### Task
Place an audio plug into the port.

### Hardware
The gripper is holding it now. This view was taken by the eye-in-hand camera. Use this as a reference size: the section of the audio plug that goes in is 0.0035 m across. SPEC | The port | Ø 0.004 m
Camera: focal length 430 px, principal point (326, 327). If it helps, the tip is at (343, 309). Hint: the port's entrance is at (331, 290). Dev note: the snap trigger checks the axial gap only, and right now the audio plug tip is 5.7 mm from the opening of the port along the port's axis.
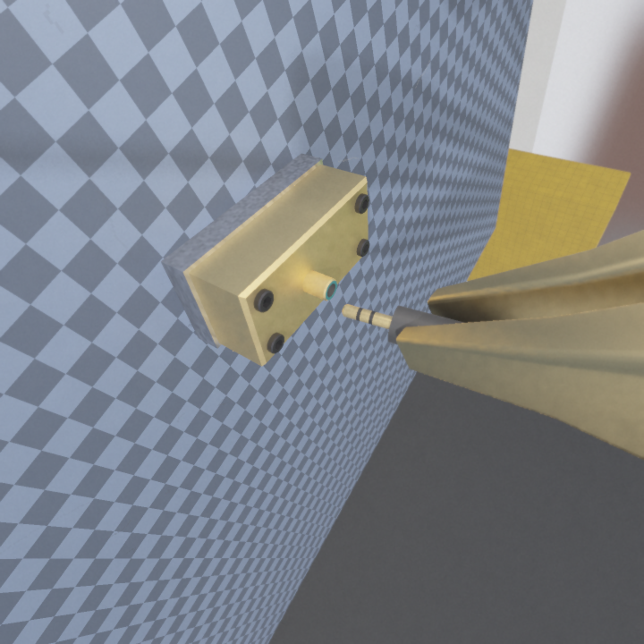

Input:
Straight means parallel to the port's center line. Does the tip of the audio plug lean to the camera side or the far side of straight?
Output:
It leans to the camera side, by 7°.
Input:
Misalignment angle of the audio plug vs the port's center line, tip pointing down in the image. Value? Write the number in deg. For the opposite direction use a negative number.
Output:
7
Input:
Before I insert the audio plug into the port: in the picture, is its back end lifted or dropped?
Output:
Lifted
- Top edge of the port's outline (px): (334, 283)
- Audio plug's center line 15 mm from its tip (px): (397, 324)
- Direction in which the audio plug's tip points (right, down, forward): [-0.91, -0.27, 0.32]
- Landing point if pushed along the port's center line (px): (326, 302)
